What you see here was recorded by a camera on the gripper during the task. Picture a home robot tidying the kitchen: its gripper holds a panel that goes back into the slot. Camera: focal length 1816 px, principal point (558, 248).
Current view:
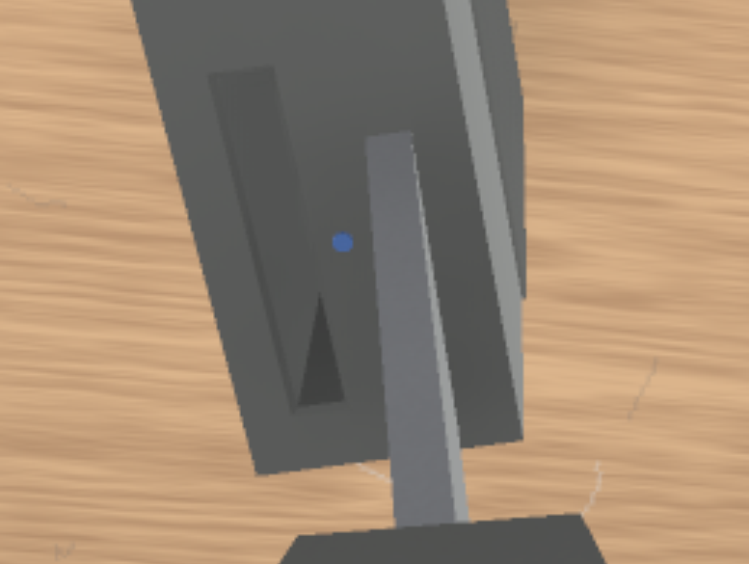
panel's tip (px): (414, 289)
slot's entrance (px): (283, 249)
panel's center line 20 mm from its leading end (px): (428, 421)
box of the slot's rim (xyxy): [215, 72, 344, 410]
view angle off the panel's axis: 36°
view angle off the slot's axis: 28°
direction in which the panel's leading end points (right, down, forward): [-0.13, -0.57, 0.81]
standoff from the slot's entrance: 2.9 mm
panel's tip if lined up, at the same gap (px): (279, 263)
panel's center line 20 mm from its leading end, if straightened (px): (403, 398)
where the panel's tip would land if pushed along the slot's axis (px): (415, 275)
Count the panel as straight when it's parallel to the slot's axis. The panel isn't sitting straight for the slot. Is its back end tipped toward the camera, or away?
Away
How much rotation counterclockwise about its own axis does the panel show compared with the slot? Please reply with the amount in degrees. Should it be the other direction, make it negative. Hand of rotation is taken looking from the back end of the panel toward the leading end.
-2
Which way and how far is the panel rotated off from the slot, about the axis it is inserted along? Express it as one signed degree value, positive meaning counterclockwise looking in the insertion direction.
-2°
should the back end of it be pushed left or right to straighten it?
left
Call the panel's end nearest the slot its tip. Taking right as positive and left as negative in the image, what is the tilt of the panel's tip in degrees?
-7°
